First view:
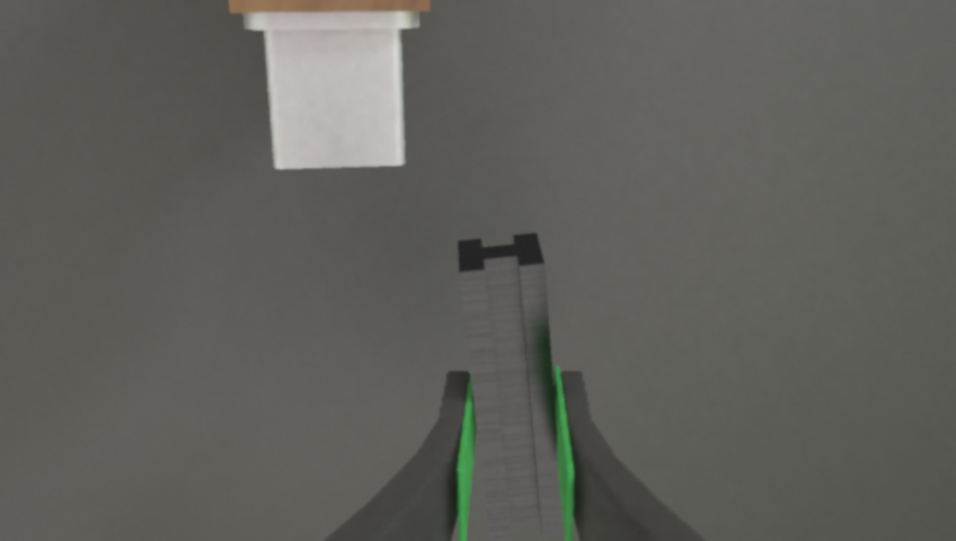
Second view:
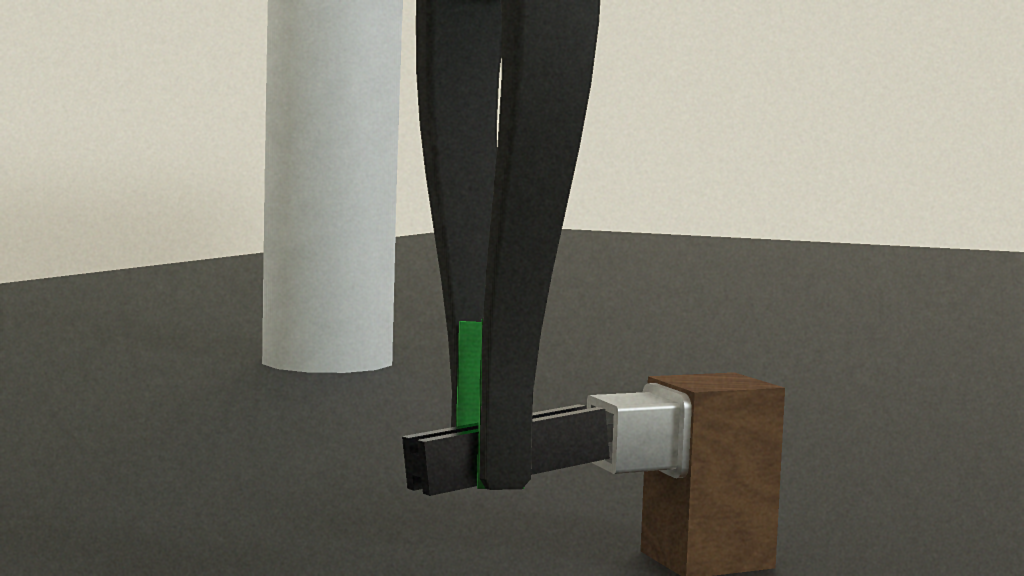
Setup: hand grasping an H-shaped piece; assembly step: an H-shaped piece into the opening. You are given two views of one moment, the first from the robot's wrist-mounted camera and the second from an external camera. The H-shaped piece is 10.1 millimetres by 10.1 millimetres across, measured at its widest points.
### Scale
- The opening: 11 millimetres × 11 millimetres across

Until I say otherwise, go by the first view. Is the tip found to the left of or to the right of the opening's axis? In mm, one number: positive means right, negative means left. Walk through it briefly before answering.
Tip at (499, 251), opening at (340, 154)
Gap along the axis ≈ 11.5 mm
Pushed straight in, it lands at (499, 158)
Its miss has a component of 159.3 px right
Scale that way ≈ 8.37 px/mm
Offset = 159.3 / 8.37 = 19.0 mm
=> 19.0
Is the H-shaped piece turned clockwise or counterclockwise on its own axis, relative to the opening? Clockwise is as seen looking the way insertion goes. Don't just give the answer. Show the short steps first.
Across its tip, its midline runs from (458, 255) to (540, 247)
Matched to the opening, that would run from (458, 257) to (540, 245)
So it's rolled about 6° counterclockwise
=> Counterclockwise
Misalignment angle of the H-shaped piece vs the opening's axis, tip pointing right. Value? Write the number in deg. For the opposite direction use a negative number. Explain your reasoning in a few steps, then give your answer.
Tip at (499, 251)
30 mm back along its center line: (518, 455)
If it were straight, that would be at (498, 468)
The difference has a component of 22.2 px right
At about 7.43 px/mm, that's 22.2 / 7.43 = 3.0 mm
Its tail end leans asin(3.0 / 30) = 6° that way, so its tip points left
=> -6
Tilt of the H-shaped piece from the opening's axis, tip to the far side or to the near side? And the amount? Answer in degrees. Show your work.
Tip at (499, 251)
30 mm back along its center line: (518, 455)
If it were straight, that would be at (498, 468)
The difference has a component of 10.7 px to the far side
At about 3.83 px/mm, that's 10.7 / 3.83 = 2.8 mm
Its tail end leans asin(2.8 / 30) = 5° that way, so its tip points to the near side
=> 5° to the near side
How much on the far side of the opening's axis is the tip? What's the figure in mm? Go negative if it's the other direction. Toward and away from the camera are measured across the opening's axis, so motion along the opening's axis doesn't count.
-3.9
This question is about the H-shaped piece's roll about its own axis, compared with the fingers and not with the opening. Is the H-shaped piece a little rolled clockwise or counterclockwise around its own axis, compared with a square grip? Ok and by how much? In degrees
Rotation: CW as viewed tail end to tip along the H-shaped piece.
4° clockwise
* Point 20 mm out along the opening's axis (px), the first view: (348, 309)
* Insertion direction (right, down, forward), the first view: [0.00, -0.95, -0.31]
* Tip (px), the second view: (593, 431)
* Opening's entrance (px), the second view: (601, 433)
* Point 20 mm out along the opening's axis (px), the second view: (517, 439)
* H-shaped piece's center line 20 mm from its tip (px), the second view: (507, 447)
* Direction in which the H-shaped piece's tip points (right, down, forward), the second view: [0.87, -0.11, 0.48]
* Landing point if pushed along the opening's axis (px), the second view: (643, 427)
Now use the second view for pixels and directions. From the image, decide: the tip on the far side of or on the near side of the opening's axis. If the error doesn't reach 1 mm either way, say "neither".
Near side
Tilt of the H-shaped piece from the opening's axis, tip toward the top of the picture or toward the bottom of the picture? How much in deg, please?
6° up
